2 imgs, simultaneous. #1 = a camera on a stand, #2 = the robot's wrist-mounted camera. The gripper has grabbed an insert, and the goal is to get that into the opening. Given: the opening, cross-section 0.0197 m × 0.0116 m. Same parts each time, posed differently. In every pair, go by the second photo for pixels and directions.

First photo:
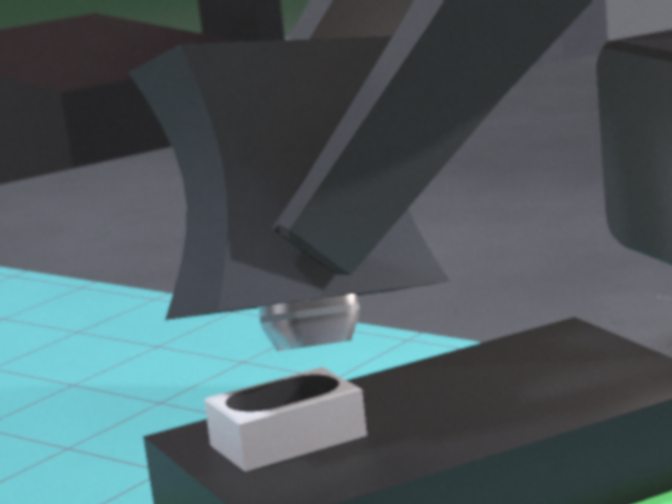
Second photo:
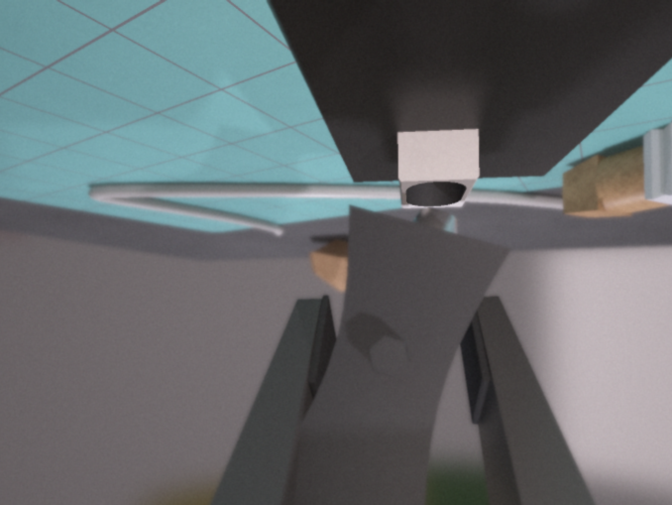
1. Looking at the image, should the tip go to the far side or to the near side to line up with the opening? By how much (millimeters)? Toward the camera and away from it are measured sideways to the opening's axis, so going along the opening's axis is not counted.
far side, 6.6 mm

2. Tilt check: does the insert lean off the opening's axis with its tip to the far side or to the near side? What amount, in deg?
far side, 8°

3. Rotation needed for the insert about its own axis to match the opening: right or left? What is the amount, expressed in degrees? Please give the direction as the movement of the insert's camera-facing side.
right, 2°

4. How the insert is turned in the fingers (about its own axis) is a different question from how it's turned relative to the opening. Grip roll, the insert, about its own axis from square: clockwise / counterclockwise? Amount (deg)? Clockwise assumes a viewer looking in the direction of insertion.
counterclockwise, 3°

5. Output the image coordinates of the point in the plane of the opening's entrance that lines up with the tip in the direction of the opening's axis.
(437, 186)

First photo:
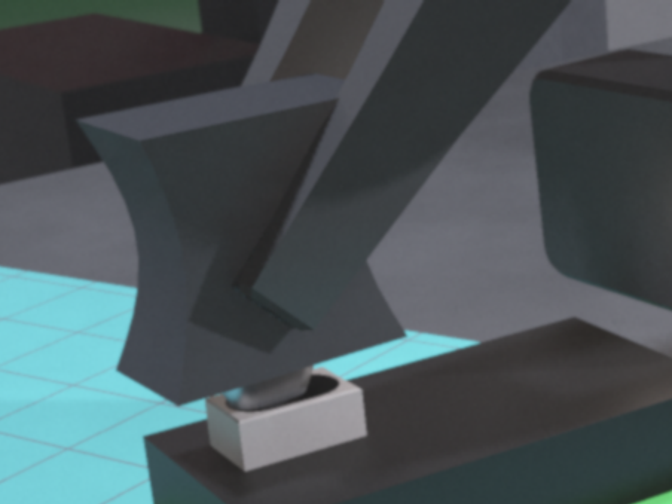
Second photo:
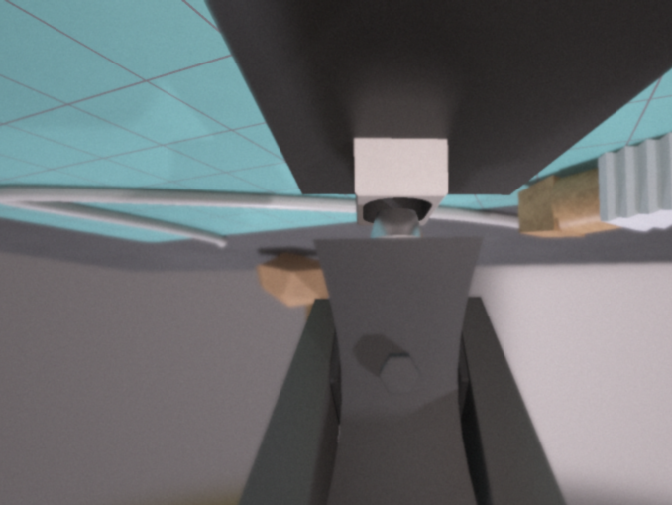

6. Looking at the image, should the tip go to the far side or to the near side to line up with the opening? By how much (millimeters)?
near side, 2.8 mm

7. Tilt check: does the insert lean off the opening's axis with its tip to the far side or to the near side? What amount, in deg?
0°

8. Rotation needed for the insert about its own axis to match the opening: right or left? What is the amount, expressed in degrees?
right, 5°

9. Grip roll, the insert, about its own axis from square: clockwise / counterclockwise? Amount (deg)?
0°

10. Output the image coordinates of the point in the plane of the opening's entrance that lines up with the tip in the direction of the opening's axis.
(396, 216)

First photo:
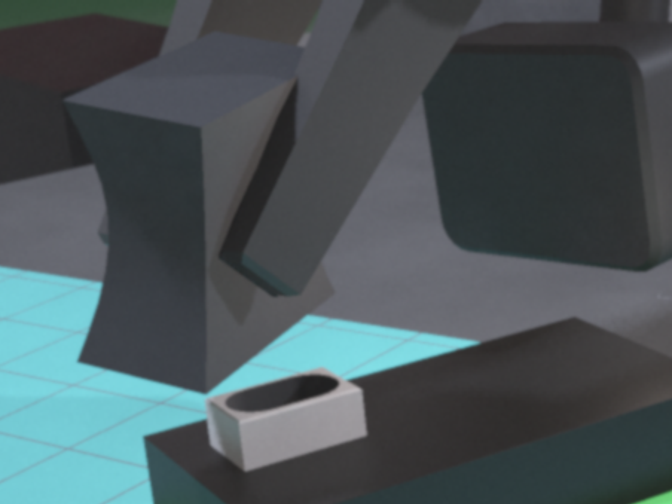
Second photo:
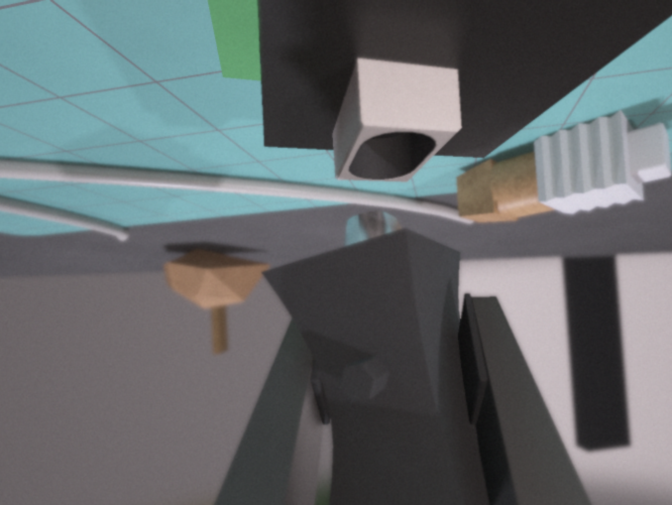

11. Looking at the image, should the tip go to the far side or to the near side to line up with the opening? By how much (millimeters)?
near side, 10.7 mm

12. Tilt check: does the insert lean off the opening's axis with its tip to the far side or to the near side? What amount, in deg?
far side, 1°

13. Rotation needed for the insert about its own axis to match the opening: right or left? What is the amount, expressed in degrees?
right, 36°

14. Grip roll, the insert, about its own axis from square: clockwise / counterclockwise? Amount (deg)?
counterclockwise, 19°

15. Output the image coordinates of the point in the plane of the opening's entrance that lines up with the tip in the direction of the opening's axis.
(370, 182)

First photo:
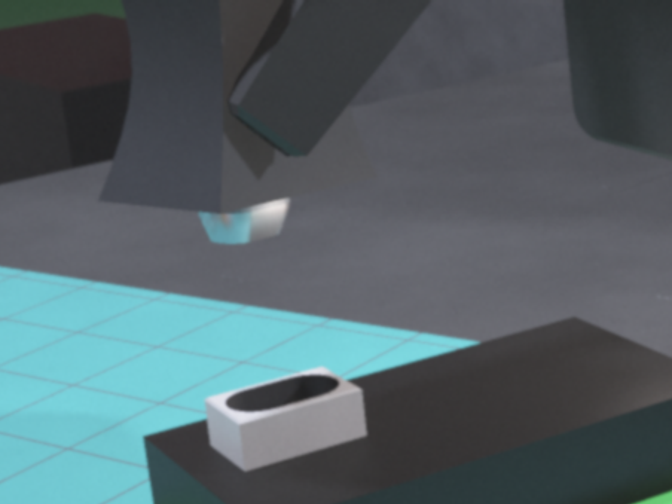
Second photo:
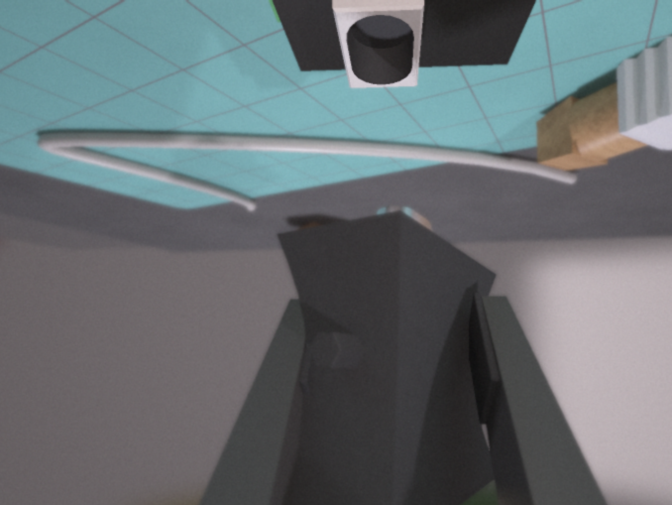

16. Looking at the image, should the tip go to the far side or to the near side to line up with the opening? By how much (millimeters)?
near side, 4.6 mm

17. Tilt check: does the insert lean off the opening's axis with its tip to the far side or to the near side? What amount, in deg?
far side, 7°

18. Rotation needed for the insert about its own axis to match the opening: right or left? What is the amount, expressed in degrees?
right, 30°

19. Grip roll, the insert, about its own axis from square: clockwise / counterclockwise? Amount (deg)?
counterclockwise, 30°

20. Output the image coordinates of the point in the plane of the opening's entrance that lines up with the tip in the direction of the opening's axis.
(402, 69)
